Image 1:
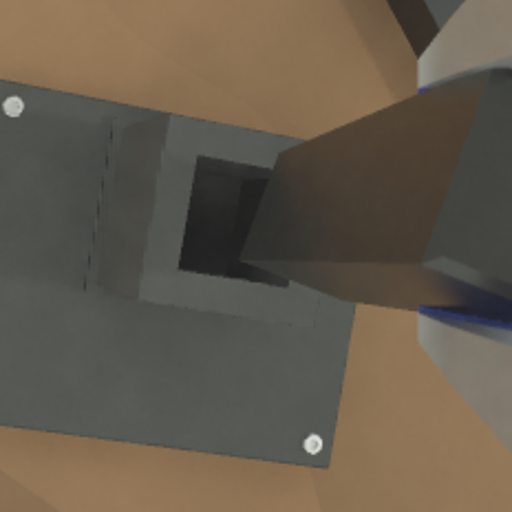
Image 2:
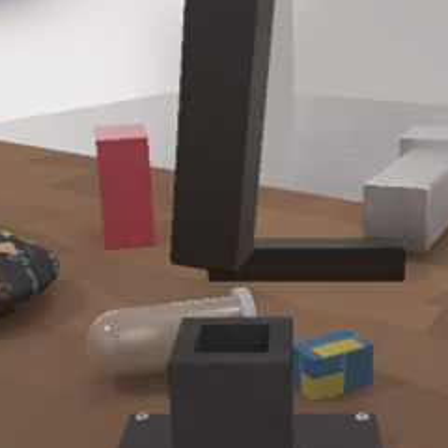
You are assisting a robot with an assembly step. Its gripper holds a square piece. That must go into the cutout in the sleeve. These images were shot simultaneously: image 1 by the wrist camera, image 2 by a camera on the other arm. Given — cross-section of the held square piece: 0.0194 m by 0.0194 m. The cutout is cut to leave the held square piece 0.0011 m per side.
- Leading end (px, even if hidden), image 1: [310, 227]
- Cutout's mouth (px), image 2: [233, 337]
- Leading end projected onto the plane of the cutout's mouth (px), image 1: [269, 224]
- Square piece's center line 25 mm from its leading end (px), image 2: [218, 176]

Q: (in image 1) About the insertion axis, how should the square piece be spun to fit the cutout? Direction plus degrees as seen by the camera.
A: CCW 11.4°

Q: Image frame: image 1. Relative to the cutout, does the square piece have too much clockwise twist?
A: Yes.
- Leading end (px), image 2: [212, 260]
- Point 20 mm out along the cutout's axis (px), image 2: [230, 274]
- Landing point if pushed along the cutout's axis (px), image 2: [215, 338]

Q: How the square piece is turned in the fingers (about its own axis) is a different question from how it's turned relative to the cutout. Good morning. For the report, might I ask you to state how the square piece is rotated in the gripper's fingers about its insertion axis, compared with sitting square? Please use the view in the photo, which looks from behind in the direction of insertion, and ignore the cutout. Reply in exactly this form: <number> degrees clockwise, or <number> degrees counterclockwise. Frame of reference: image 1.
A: 21.4 degrees clockwise
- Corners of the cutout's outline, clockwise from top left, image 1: [197, 154], [307, 175], [288, 288], [177, 269]

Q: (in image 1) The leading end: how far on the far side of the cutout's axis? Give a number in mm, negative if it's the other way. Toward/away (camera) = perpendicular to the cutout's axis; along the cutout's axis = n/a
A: 5.2

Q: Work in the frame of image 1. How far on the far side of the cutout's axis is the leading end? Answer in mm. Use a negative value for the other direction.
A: 5.2

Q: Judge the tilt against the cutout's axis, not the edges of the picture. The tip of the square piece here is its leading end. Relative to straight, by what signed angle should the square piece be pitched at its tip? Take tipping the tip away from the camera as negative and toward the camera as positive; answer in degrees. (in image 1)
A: +6.4°
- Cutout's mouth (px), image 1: [243, 222]
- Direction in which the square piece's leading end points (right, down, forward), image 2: [-0.07, 0.93, 0.35]
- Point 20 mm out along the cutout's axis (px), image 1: [273, 223]
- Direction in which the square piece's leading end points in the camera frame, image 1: [-0.15, 0.04, 0.99]

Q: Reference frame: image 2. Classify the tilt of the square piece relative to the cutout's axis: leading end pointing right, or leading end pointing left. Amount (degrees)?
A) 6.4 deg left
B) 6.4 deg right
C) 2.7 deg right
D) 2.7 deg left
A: A

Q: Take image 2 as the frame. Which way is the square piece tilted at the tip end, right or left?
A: Left
